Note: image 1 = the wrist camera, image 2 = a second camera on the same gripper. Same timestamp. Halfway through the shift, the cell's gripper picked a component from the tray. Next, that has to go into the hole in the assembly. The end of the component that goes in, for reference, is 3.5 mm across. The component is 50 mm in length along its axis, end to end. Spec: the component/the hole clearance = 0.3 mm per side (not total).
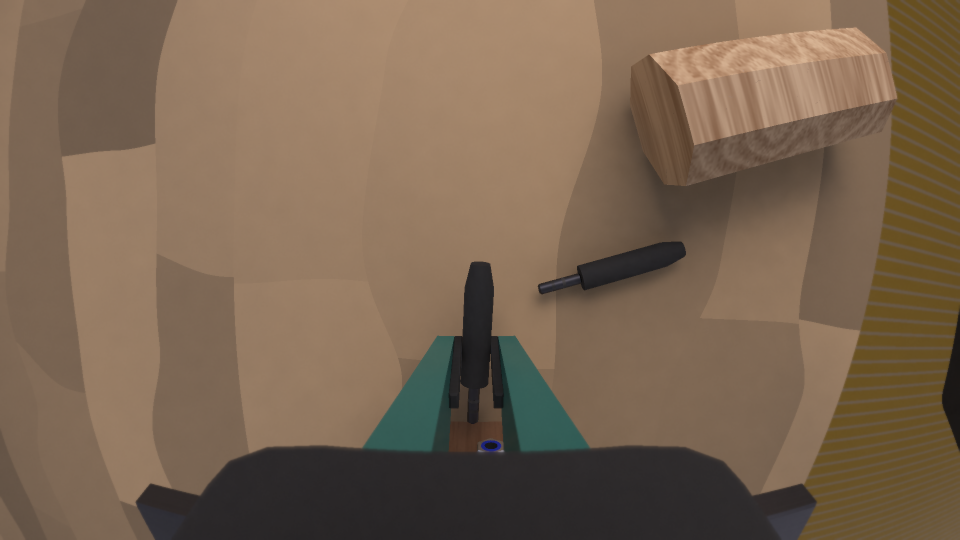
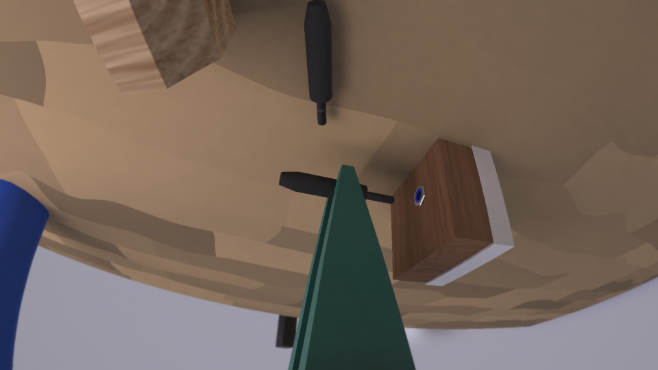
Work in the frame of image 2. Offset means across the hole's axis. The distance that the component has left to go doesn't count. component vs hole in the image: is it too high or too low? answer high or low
low
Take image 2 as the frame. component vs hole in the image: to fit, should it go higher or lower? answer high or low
high
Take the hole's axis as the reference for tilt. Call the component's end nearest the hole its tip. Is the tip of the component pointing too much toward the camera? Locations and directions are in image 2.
No
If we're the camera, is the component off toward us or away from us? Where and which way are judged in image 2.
away from us
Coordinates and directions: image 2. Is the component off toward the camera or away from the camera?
away from the camera
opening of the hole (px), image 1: (491, 445)
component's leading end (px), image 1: (472, 421)
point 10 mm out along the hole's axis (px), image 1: (491, 419)
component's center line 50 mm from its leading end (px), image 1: (480, 264)
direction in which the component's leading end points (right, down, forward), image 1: [-0.05, 0.97, 0.23]
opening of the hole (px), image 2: (418, 195)
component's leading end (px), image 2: (393, 200)
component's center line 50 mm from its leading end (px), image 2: (280, 178)
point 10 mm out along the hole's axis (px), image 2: (398, 191)
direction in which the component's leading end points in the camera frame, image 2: [0.96, 0.19, 0.22]
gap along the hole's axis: 0.0099 m
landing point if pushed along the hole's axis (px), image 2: (412, 204)
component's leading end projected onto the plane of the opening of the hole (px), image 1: (472, 447)
